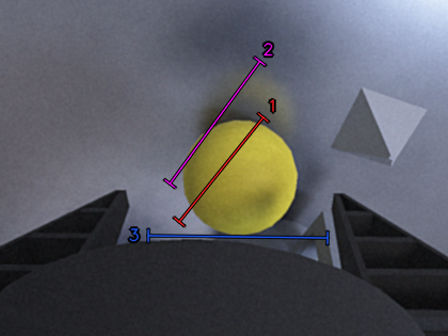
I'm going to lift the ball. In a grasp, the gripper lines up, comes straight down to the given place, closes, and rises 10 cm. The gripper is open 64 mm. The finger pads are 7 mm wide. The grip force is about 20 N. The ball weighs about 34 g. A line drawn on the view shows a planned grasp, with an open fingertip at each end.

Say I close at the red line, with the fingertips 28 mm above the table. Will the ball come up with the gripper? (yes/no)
yes
